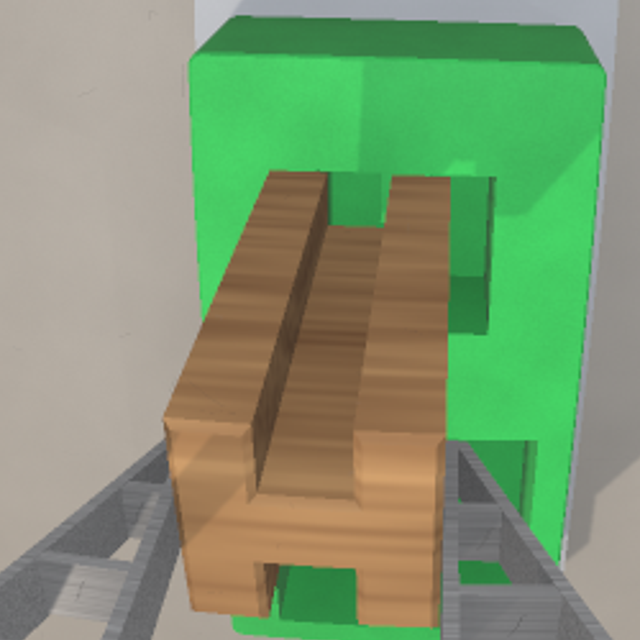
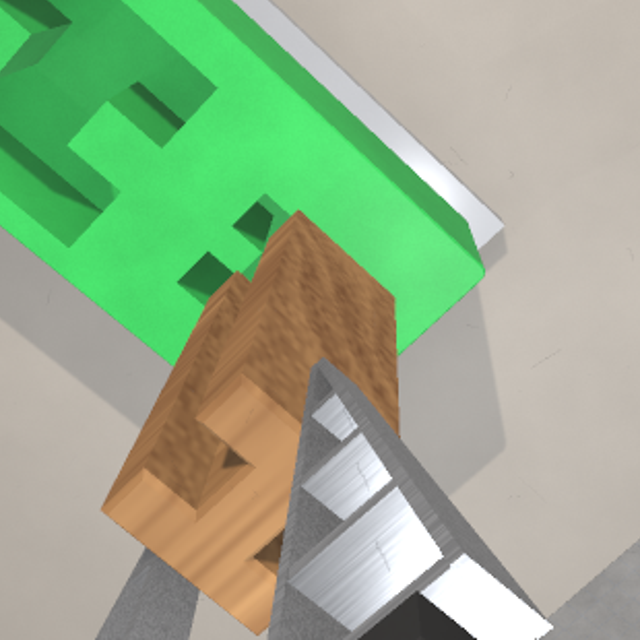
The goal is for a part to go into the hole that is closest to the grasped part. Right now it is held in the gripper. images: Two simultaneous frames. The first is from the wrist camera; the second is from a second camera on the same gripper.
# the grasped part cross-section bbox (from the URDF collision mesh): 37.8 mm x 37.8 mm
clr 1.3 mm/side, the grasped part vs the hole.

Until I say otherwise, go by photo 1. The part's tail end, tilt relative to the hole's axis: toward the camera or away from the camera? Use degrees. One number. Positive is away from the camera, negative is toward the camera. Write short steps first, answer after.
Tip at [360, 252]
50 mm back along its center line: [335, 381]
If it were straight, that would be at [336, 372]
The difference has a component of 8.9 px away from the camera
At about 4.86 px/mm, that's 8.9 / 4.86 = 1.8 mm
Its tail end leans asin(1.8 / 50) = 2° that way, so its tip points toward the camera
Final answer: 2
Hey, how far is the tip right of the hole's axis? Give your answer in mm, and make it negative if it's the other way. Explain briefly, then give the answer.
Tip at [360, 252], hole at [404, 256]
Gap along the axis ≈ 13.5 mm
Pushed straight in, it lands at [365, 227]
Its miss has a component of 42.9 px left
Scale that way ≈ 4.38 px/mm
Offset = 42.9 / 4.38 = 9.8 mm
Final answer: -9.8
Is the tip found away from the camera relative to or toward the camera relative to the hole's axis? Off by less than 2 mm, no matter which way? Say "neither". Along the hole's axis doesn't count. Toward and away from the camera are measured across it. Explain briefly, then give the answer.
Photo 1: tip at [360, 252], hole at [404, 256]
Photo 2: tip at [302, 295], hole at [269, 281]
Let g be the gap along the axis, d the offset away from photo 1's camera, and s the offset to the right in photo 1
s ≈ -9.8 mm
In photo 1 it looks 0.2 mm out along the axis: 0.42 g + 0.91 d + 0.04 s = 0.2
In photo 2 it looks 1.6 mm out along the axis: 0.44 g - 0.52 d + 0.73 s = 1.6
Solving: g = 13.4 mm, d = -5.5 mm
Final answer: toward
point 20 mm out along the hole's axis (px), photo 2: [260, 311]
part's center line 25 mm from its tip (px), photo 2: [292, 336]
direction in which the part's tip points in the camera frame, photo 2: [0.03, -0.23, 0.97]
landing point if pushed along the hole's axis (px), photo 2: [305, 275]
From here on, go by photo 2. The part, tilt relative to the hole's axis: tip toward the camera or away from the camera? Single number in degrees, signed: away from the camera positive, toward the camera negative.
1
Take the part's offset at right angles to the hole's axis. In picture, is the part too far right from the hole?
Yes
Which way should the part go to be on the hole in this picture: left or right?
left
